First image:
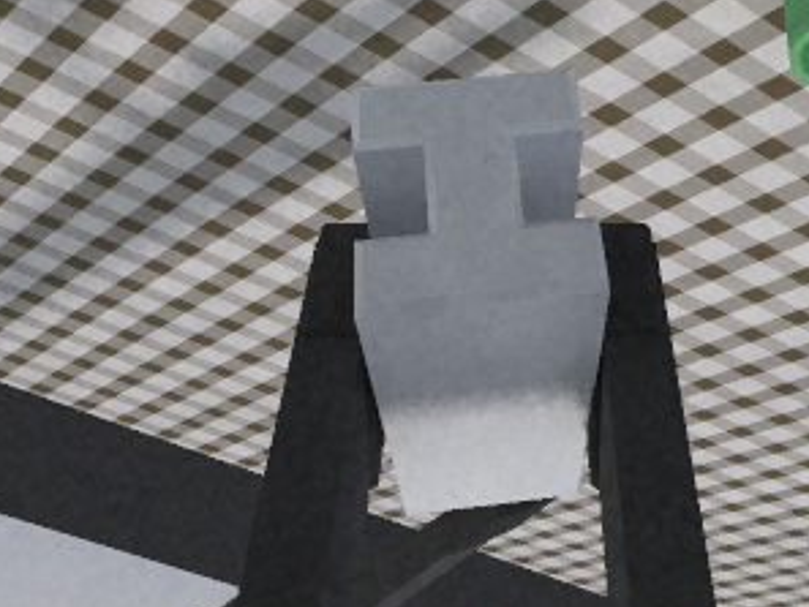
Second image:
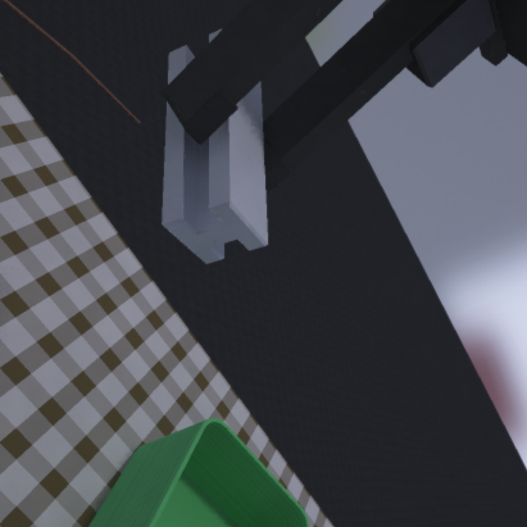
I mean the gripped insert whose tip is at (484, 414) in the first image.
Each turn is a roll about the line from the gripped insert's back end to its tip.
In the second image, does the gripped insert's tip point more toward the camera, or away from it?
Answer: Toward
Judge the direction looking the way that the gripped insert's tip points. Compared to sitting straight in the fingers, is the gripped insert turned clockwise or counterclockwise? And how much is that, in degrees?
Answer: Counterclockwise, 6°
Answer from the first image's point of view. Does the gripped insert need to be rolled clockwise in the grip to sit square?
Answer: Yes
